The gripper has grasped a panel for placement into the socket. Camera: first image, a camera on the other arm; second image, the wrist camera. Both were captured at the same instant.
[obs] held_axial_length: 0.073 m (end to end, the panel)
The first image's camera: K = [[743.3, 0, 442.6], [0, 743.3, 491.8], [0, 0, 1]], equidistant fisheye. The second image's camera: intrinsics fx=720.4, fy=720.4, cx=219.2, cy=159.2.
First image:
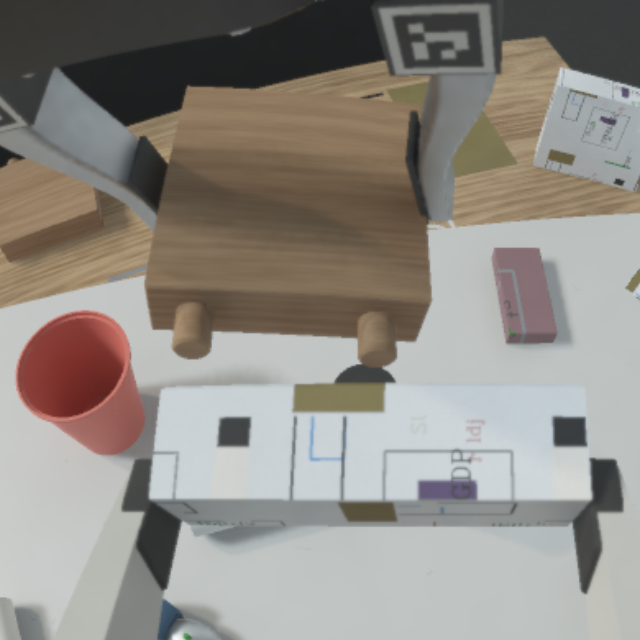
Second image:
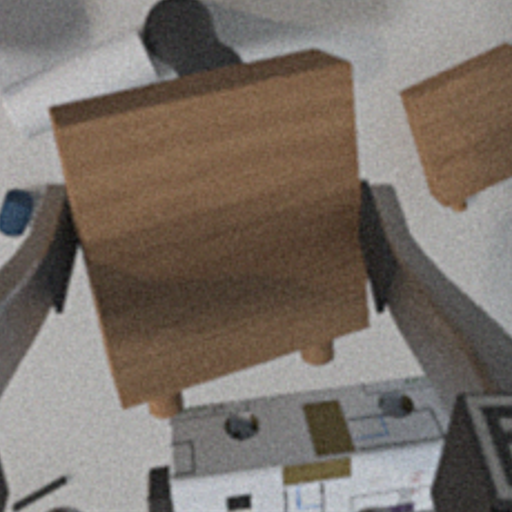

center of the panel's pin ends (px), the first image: (284, 354)
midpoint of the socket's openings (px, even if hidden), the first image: (367, 408)
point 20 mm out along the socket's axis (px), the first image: (371, 316)
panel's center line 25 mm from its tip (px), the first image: (289, 257)
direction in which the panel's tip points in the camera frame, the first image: [0.06, 0.94, -0.34]
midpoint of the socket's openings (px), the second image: (319, 415)
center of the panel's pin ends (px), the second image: (244, 381)
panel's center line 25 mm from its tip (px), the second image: (231, 291)
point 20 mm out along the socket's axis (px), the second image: (319, 352)
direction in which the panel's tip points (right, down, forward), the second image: [0.13, 0.92, 0.37]
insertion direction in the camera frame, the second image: [0.07, 0.88, 0.47]
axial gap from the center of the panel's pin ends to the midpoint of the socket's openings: 12.5 mm
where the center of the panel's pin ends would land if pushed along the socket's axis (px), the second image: (247, 419)
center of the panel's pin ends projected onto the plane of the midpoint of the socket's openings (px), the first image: (280, 412)
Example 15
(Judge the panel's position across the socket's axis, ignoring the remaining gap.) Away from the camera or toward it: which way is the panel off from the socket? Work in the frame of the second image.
toward
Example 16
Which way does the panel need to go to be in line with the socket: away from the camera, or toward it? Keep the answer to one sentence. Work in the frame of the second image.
It needs to go away from the camera.
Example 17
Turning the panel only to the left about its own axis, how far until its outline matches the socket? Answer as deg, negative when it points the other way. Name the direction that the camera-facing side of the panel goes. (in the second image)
13
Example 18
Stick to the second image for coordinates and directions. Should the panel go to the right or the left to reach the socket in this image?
The right
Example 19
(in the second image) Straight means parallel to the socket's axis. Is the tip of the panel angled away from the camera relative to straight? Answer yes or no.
no
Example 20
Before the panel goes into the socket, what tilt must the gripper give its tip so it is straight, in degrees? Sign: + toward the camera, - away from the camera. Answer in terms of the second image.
-6°
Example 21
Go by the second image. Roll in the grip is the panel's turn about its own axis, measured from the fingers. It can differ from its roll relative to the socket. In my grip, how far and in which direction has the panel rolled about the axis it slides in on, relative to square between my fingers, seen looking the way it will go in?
19° counterclockwise
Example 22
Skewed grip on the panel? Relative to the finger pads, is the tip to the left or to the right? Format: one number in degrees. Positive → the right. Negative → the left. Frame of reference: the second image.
8
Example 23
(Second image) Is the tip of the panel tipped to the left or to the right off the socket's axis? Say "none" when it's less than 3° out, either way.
right
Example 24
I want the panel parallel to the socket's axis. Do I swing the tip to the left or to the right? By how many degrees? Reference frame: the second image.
4° left
